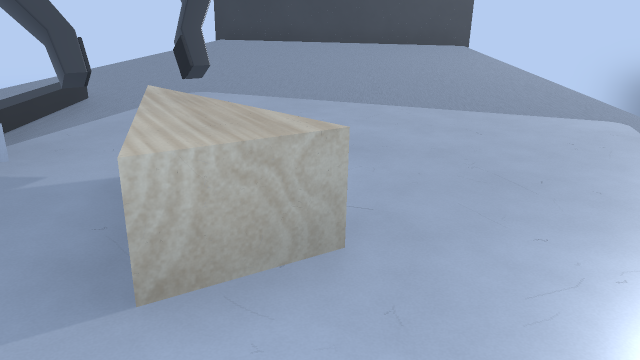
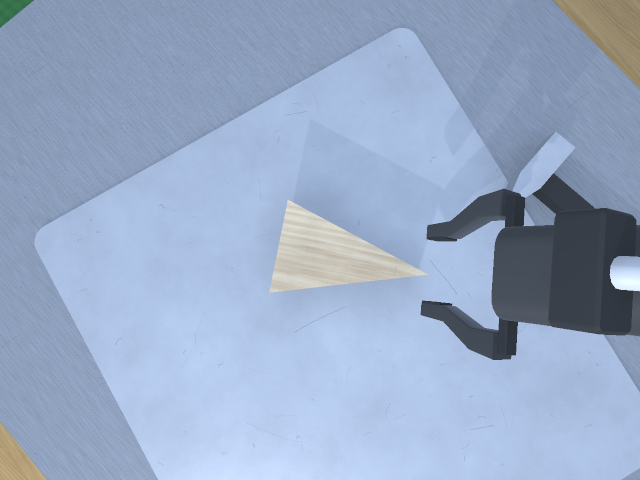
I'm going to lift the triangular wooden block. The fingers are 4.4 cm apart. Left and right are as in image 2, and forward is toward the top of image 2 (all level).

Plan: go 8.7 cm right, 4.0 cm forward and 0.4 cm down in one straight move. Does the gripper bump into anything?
No
